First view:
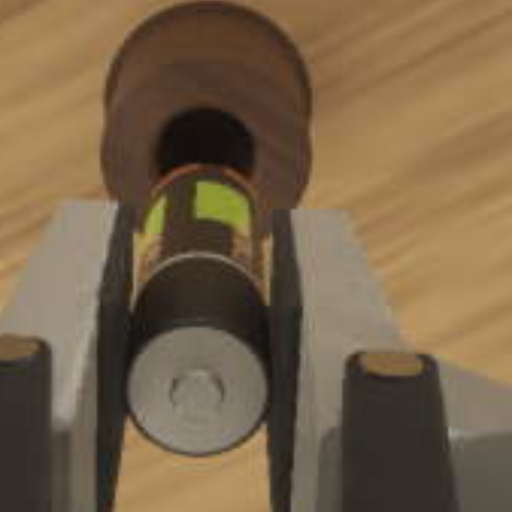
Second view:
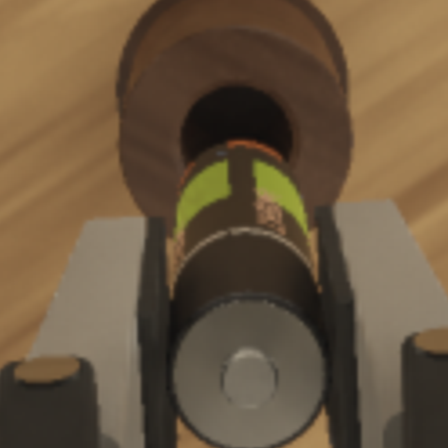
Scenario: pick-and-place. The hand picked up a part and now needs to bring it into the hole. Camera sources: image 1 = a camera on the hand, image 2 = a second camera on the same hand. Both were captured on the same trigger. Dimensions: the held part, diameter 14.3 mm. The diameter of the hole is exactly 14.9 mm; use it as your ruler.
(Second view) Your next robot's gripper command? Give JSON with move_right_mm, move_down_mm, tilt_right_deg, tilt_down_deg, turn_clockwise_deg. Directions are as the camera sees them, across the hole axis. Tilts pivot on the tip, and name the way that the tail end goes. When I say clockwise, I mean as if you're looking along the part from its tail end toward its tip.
{"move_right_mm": 0.1, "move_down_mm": -0.1, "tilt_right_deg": 0, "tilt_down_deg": 0, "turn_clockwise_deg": 0}
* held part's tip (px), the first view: (203, 216)
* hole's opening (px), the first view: (205, 158)
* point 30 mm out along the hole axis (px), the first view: (202, 227)
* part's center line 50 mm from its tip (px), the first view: (197, 390)
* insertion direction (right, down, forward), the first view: [0.03, -0.28, 0.96]
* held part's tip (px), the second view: (239, 201)
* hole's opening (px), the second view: (236, 143)
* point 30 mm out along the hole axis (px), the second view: (240, 212)
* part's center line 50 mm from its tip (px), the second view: (249, 375)
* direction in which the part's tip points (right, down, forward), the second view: [-0.04, -0.05, 1.00]
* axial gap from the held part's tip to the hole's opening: 0.0258 m
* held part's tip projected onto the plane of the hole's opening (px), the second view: (235, 143)
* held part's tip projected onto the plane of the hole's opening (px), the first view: (206, 158)
